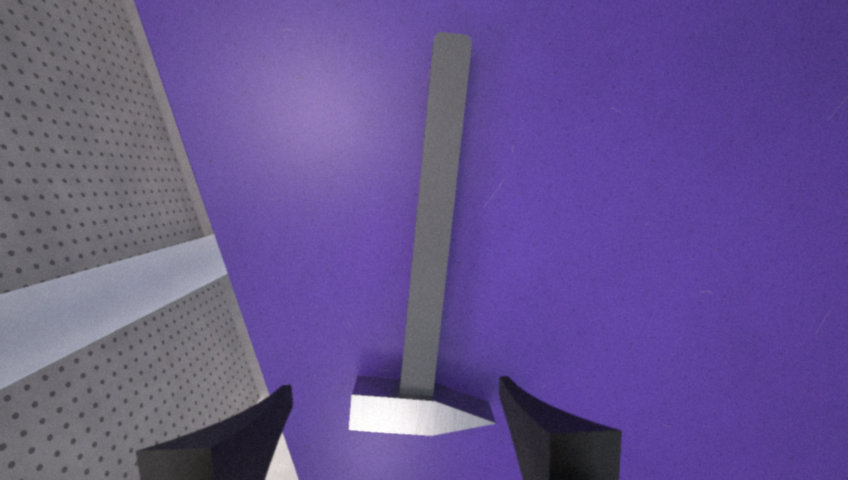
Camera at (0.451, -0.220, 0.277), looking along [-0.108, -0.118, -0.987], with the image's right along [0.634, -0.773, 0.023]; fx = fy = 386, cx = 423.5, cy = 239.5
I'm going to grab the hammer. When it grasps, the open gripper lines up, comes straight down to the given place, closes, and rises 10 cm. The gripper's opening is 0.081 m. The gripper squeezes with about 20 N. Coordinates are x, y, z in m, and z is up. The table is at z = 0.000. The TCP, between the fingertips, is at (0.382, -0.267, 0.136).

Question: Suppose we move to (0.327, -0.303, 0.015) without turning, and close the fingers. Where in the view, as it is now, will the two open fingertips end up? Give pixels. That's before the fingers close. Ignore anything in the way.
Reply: (339, 386) and (451, 381)

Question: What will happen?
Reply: It's held firmly, and lifts cleanly.
